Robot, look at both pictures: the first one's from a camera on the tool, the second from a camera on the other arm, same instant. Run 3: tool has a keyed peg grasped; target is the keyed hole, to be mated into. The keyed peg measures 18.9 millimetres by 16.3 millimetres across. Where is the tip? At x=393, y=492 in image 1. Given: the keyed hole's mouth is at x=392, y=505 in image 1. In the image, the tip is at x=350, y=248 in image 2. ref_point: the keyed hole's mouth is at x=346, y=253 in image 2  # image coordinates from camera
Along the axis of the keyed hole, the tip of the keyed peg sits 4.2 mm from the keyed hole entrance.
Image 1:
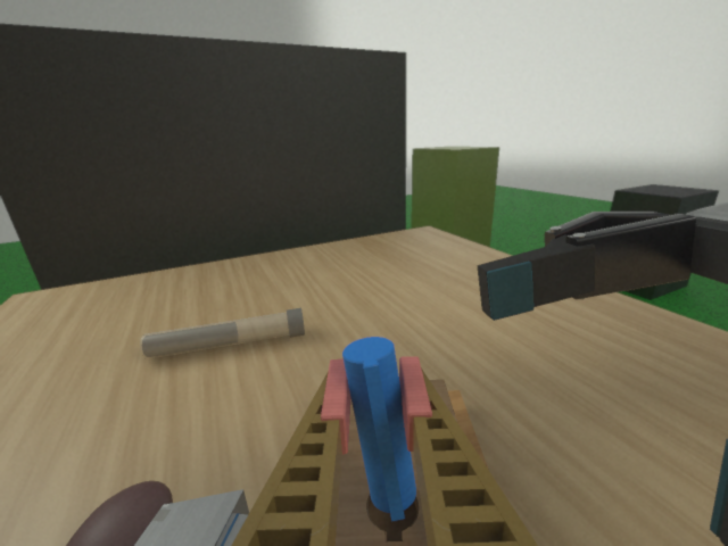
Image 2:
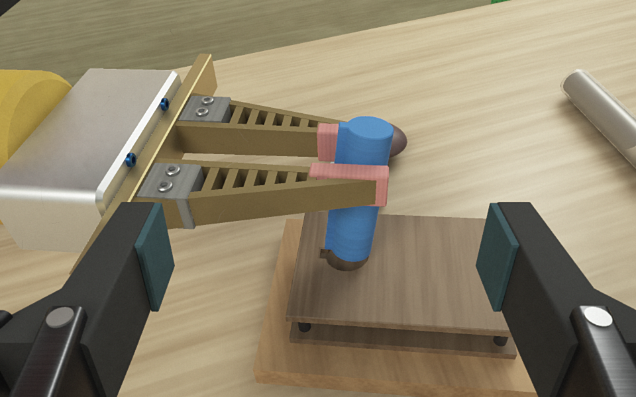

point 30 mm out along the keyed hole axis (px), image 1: x=391, y=441
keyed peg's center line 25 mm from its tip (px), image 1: x=383, y=432
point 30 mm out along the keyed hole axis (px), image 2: x=345, y=201
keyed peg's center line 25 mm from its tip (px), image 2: x=358, y=199
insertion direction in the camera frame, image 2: [0.05, 0.73, 0.68]
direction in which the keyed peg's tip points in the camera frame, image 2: [-0.08, 0.80, 0.60]
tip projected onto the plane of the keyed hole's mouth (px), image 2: x=350, y=255
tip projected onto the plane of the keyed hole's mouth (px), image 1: x=393, y=500
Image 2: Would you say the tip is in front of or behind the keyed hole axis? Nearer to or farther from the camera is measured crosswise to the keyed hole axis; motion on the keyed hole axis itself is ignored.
in front
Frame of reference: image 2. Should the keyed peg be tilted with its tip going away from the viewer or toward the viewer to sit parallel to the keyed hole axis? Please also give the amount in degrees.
away, 6°
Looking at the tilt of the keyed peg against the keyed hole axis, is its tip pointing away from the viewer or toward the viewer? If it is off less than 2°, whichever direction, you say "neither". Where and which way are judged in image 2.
toward
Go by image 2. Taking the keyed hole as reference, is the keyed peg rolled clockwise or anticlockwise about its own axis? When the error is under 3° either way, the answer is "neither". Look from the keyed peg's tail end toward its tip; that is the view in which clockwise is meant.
anticlockwise
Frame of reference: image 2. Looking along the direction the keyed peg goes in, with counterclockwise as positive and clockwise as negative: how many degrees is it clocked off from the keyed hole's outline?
5°
